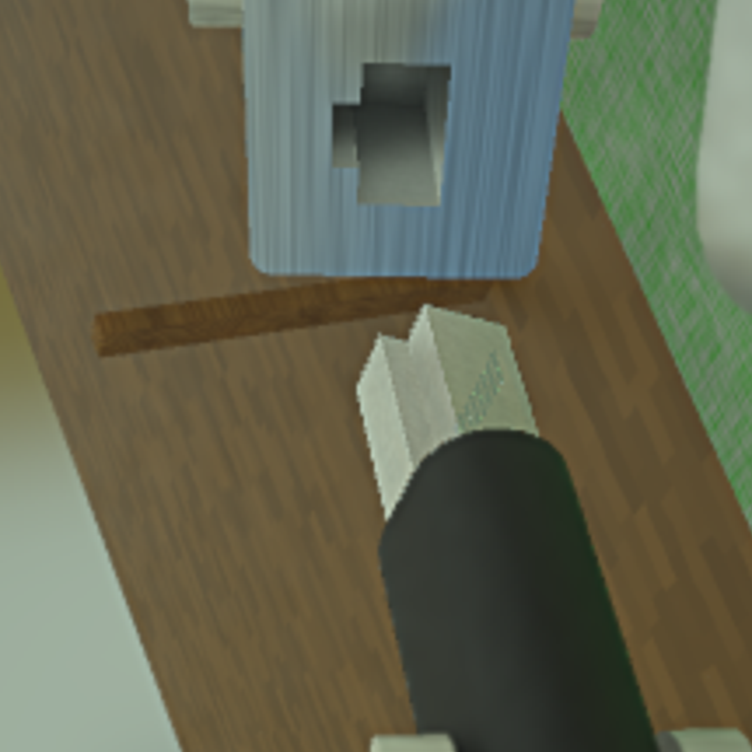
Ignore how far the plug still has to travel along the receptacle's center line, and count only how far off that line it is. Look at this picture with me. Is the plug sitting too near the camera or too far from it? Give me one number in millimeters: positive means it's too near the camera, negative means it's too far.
-4.9 mm
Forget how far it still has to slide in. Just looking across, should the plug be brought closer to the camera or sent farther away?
closer
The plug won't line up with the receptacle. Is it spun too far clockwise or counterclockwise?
It's spun 19° too far clockwise.
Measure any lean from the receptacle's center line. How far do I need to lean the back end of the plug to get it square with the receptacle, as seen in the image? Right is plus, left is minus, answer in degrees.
-5°
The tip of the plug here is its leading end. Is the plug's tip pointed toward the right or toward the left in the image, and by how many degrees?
Toward the left, 5°
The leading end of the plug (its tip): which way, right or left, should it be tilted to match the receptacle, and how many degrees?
Right, 5°
